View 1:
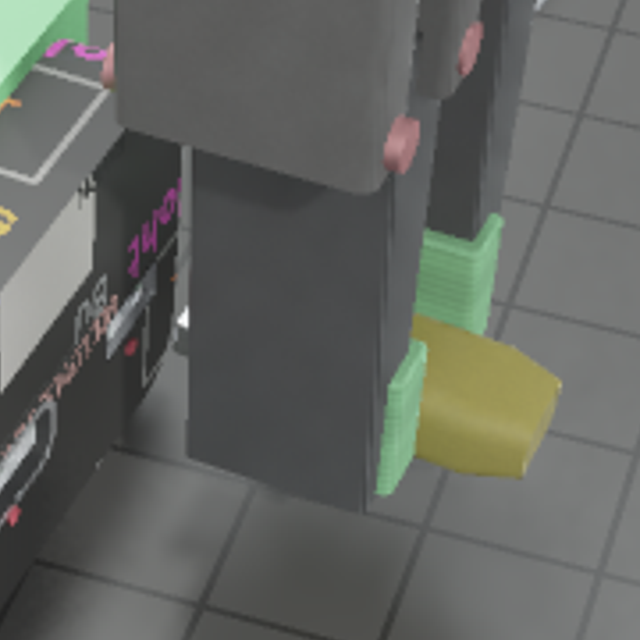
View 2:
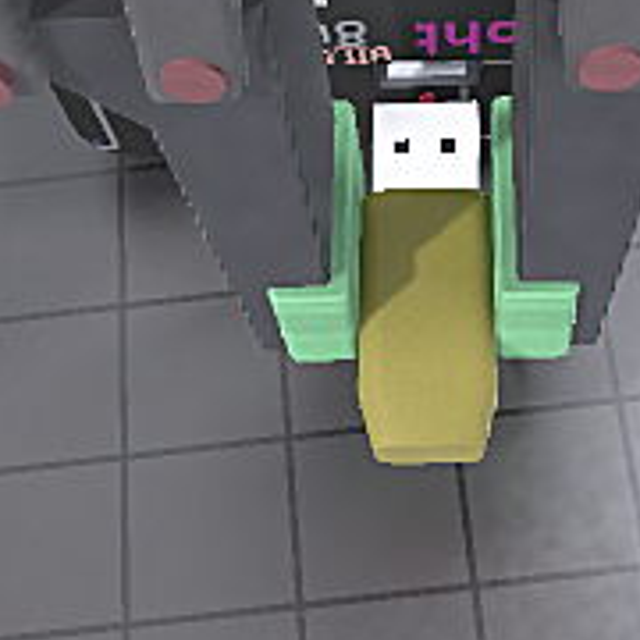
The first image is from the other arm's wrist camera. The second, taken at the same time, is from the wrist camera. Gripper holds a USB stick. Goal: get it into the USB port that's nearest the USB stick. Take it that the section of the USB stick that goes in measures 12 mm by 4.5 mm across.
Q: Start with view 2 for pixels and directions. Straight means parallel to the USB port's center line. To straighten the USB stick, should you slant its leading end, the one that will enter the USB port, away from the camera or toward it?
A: away
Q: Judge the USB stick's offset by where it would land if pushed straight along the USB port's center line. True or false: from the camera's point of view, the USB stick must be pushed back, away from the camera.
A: True
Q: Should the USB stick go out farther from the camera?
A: Yes
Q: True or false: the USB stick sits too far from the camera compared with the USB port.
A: False
